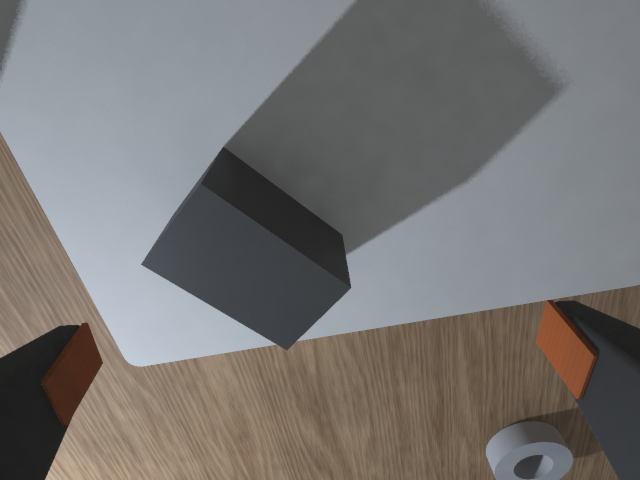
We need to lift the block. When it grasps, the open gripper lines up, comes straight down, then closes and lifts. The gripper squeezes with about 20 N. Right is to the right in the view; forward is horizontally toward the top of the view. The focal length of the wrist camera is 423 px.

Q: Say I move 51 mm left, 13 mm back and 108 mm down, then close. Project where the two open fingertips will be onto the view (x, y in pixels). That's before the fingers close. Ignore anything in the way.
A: (93, 205) and (311, 195)

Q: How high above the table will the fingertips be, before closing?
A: 46 mm

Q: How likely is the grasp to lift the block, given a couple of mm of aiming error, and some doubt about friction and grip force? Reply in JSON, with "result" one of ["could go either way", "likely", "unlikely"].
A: {"result": "unlikely"}

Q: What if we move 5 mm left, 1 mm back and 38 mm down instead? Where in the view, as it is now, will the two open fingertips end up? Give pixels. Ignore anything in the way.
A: (133, 259) and (462, 243)

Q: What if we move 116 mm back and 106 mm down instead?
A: (226, 370) and (401, 361)

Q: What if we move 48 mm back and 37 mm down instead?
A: (175, 375) and (457, 360)

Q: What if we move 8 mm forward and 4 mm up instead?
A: (78, 328) and (558, 304)
